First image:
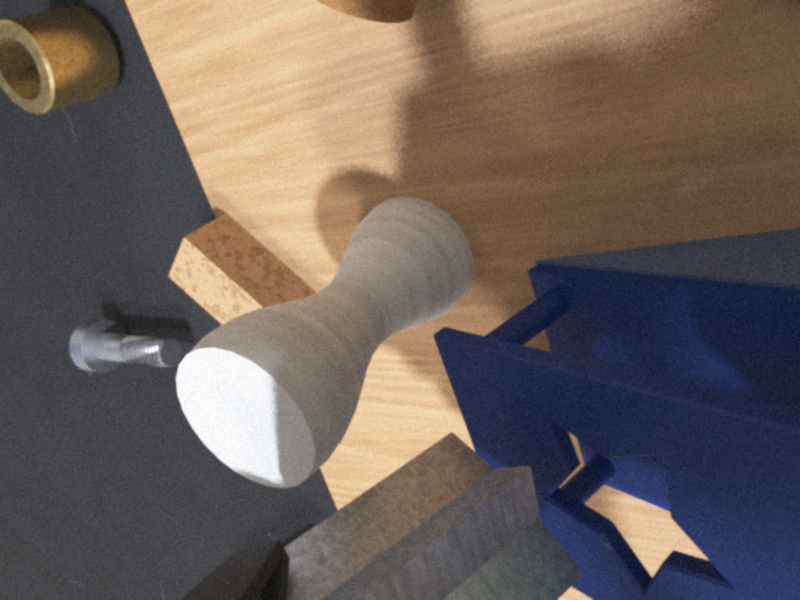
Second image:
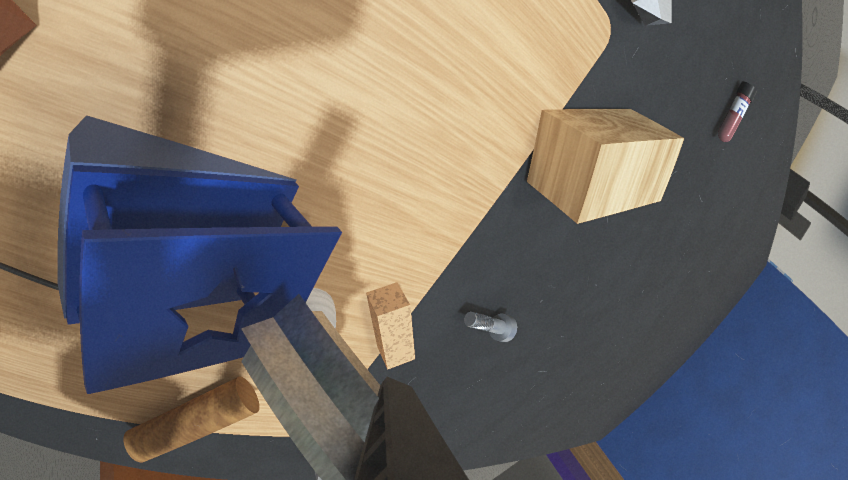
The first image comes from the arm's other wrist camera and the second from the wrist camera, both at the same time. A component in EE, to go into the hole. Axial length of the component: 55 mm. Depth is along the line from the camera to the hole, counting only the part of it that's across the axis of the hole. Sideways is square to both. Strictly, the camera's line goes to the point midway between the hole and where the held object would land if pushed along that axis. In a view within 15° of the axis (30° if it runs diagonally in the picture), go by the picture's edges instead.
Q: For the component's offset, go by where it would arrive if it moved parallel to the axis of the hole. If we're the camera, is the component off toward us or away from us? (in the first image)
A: away from us
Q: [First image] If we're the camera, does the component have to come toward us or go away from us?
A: toward us
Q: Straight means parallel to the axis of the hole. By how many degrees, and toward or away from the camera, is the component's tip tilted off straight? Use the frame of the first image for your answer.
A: 3 degrees, away from the camera.
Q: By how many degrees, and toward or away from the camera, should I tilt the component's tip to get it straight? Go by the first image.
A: 3 degrees, toward the camera.
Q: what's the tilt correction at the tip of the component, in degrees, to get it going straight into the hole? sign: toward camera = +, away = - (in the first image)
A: +3°
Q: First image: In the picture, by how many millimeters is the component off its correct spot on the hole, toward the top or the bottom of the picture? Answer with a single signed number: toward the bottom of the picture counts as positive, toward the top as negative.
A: -10.2 mm
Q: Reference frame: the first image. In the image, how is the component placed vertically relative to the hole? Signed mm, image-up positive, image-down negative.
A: +10.2 mm
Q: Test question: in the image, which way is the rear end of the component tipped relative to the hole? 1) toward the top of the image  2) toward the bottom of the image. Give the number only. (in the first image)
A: 1
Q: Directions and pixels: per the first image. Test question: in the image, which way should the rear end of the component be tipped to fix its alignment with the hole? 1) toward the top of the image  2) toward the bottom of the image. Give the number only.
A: 2
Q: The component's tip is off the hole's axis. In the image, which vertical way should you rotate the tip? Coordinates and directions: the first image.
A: Up
